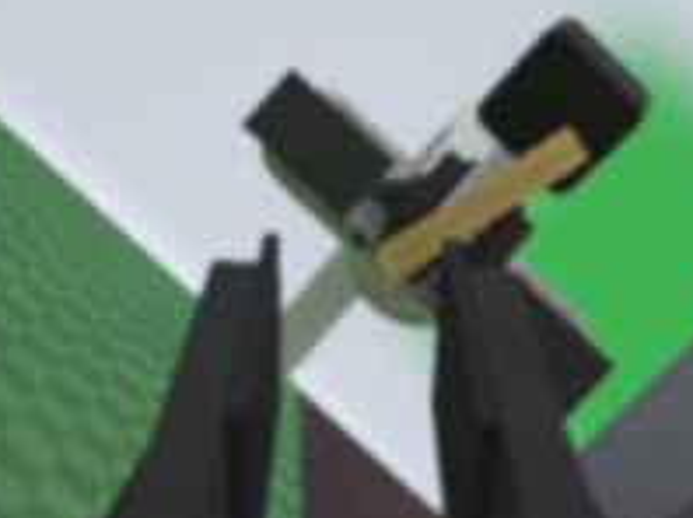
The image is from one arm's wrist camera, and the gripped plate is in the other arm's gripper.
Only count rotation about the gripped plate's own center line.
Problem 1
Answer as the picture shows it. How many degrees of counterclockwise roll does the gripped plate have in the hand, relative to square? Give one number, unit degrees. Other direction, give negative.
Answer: -15

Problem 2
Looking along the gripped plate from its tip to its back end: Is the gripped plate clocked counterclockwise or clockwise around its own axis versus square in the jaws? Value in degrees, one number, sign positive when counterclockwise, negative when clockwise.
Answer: -15

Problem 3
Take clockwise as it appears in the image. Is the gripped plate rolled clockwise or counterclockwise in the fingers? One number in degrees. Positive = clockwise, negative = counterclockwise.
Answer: 15

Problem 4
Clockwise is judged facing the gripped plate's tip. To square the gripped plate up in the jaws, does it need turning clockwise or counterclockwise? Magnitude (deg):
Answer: Counterclockwise, 15 degrees

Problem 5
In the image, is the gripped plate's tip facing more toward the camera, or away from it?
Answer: Toward
